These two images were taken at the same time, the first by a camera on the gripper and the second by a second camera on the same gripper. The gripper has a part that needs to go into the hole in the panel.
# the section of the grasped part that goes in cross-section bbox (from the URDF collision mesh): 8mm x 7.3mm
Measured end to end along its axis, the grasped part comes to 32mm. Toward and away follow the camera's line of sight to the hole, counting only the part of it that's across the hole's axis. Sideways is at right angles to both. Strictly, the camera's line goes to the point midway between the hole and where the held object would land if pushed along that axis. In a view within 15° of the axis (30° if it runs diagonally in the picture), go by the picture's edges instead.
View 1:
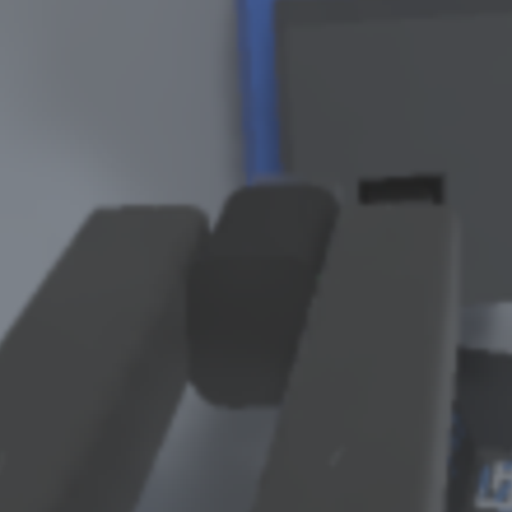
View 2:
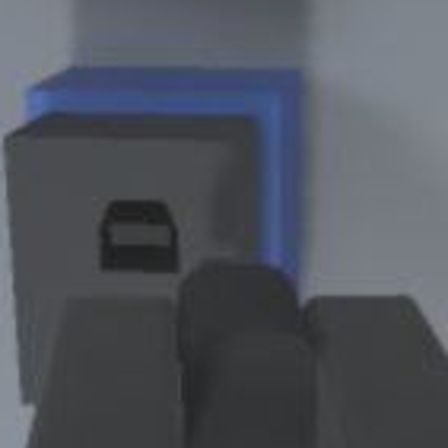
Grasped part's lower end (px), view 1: [298, 211]
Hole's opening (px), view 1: [402, 214]
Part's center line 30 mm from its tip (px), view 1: [258, 323]
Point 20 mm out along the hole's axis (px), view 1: [436, 277]
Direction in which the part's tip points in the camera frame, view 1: [-0.04, -0.24, 0.97]
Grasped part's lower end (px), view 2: [229, 291]
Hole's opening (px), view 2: [138, 236]
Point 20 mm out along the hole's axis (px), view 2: [90, 291]
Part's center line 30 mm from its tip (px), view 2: [247, 400]
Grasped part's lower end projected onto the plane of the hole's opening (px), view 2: [241, 271]
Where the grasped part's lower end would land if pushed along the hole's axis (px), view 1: [291, 190]
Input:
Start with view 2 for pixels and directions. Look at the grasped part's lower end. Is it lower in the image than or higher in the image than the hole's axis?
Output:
Lower
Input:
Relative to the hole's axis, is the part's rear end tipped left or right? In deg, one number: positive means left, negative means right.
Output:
-12
